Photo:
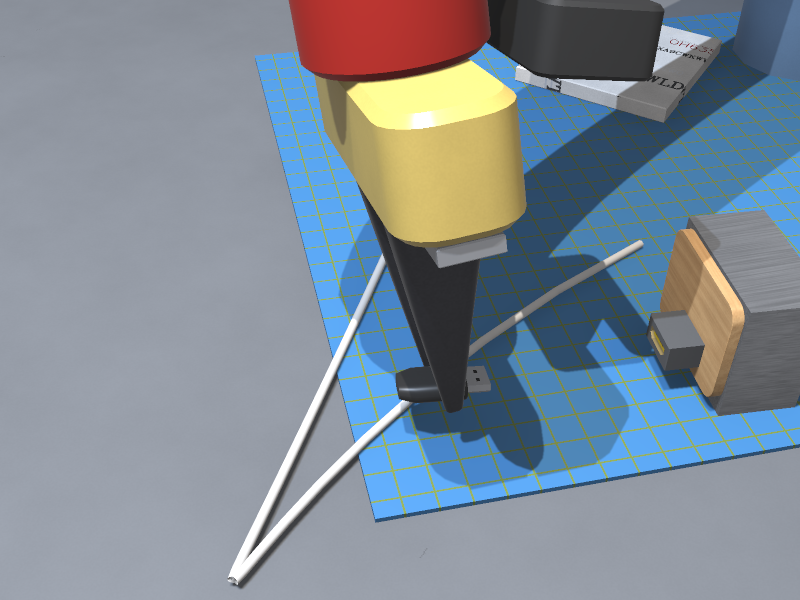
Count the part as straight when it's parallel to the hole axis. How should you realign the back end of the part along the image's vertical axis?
Tilt it down
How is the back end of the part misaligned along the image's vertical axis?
Tilted up
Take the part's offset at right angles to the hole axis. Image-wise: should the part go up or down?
Up
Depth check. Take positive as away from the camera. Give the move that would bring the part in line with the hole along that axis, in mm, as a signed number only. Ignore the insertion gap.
+12.0
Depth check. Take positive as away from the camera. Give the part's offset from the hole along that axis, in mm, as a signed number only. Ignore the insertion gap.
-12.0
